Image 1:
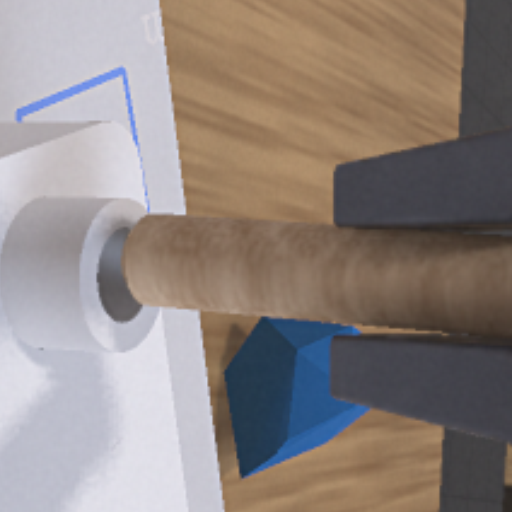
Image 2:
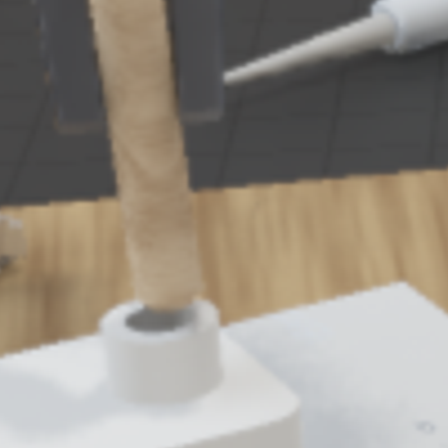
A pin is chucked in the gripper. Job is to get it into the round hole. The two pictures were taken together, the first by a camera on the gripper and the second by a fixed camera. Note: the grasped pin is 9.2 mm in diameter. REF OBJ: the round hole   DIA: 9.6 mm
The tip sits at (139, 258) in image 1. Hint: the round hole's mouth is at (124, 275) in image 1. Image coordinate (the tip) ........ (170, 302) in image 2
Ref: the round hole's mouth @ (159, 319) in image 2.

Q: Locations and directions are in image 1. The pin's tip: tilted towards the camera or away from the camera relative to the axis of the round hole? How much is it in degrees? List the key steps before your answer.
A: Tip at (139, 258)
30 mm back along its center line: (419, 280)
If it were straight, that would be at (422, 267)
The difference has a component of 2.0 px towards the camera
At about 3.82 px/mm, that's 2.0 / 3.82 = 0.5 mm
Its tail end leans asin(0.5 / 30) = 1° that way, so its tip points away from the camera
Answer: away, 1°
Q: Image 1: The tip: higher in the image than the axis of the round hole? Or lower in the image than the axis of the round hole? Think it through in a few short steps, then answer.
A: Tip at (139, 258), round hole at (124, 275)
Gap along the axis ≈ 2.0 mm
Pushed straight in, it lands at (122, 258)
Its miss has a component of 17.1 px up in the image
Scale that way ≈ 9.99 px/mm
Offset = 17.1 / 9.99 = 1.7 mm
Answer: higher
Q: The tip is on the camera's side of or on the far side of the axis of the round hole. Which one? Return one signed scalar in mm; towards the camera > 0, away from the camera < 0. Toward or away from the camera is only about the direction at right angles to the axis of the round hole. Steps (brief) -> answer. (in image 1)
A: Image 1: tip at (139, 258), round hole at (124, 275)
Image 2: tip at (170, 302), round hole at (159, 319)
Let g be the gap along the axis, d the offset away from image 1's camera, and s the offset downward in image 1
s ≈ -1.7 mm
In image 1 it looks 1.4 mm out along the axis: 0.84 g + 0.54 d = 1.4
In image 2 it looks 2.1 mm out along the axis: 0.92 g - 0.39 d - 0.01 s = 2.1
Solving: g = 2.0 mm, d = -0.6 mm
Answer: 0.6
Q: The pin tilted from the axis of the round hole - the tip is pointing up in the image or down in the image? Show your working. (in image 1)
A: Tip at (139, 258)
30 mm back along its center line: (419, 280)
If it were straight, that would be at (422, 267)
The difference has a component of 12.8 px down in the image
At about 10.89 px/mm, that's 12.8 / 10.89 = 1.2 mm
Its tail end leans asin(1.2 / 30) = 2° that way, so its tip points up in the image
Answer: up
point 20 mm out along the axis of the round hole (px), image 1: (305, 281)
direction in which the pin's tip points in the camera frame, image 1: [-0.93, -0.07, 0.36]
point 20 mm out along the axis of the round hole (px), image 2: (145, 179)
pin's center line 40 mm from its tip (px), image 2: (128, 18)
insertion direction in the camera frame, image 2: [0.05, 0.92, 0.40]
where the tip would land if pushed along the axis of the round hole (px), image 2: (172, 316)
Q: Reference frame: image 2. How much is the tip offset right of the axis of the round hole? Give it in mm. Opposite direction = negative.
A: 1.7
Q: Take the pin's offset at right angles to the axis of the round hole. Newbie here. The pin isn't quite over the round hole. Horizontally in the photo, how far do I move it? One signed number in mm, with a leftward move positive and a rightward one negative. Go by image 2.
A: +1.7 mm
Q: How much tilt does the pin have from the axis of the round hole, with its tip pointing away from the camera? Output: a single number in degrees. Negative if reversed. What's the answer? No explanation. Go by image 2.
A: -1
